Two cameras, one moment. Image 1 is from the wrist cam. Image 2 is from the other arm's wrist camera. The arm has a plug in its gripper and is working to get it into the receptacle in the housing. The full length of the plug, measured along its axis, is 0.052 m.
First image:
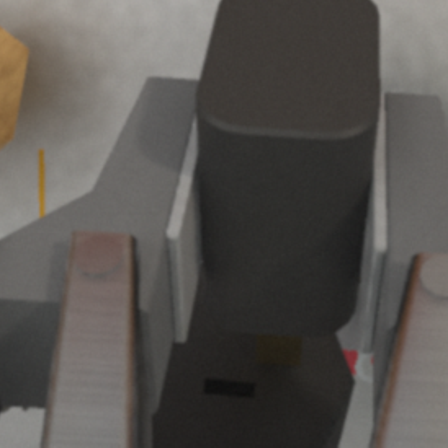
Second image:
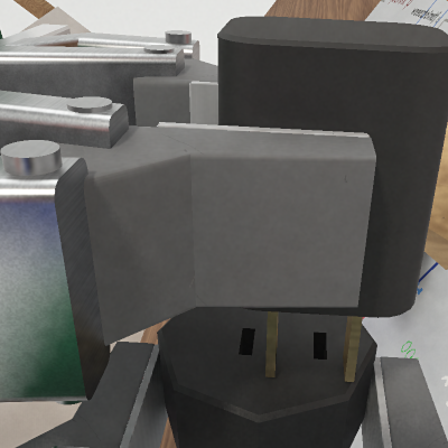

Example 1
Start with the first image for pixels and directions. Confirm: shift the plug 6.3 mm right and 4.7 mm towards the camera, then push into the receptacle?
No. That move goes the wrong way. Tilt the plug's rear end 4.1 degrees right, pivoting on its tip. Move the plug 6.3 mm left and 4.7 mm towards the camera. Then push it straight in.

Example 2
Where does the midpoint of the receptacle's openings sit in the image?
(235,346)

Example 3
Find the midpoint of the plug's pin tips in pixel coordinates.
(282,321)

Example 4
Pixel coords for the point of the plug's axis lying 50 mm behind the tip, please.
(293,62)

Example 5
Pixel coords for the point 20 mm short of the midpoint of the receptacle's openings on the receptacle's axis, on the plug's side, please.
(245,257)

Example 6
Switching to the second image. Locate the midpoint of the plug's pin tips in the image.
(309,368)

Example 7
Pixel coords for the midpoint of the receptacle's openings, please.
(283,343)

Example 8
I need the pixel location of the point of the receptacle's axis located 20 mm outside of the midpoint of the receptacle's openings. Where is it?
(288,245)

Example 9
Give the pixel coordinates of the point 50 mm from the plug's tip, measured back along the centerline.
(335,48)

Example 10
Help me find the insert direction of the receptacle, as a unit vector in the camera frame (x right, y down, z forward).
[-0.04, 0.82, 0.57]

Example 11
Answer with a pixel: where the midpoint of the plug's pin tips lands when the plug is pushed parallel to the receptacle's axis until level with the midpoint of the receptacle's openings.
(309,370)

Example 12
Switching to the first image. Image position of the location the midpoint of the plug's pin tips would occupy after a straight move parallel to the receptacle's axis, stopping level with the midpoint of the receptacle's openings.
(282,323)

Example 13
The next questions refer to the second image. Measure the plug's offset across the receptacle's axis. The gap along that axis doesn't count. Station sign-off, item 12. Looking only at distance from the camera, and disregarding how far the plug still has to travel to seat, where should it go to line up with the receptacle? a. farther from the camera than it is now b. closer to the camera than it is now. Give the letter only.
a

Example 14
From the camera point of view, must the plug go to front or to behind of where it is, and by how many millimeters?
To behind, 6.3 mm
